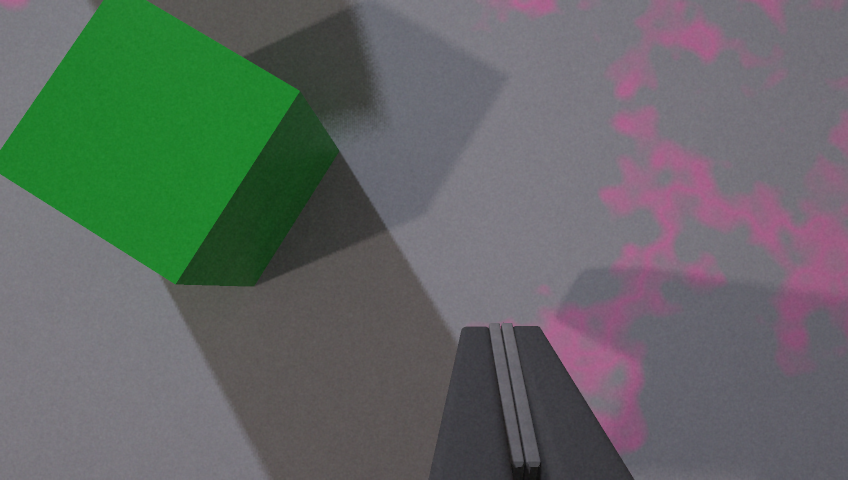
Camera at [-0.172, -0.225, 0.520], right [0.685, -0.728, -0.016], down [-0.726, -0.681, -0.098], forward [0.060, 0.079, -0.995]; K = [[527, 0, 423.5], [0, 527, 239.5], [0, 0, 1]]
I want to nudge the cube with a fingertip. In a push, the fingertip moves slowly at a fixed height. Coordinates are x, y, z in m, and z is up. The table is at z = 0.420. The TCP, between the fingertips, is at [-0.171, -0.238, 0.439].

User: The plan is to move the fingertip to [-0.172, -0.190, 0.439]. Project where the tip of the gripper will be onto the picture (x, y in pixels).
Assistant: [273, 143]

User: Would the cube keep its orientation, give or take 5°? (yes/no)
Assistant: no

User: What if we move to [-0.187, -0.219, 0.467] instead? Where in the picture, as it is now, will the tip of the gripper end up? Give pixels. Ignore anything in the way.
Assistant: [277, 361]
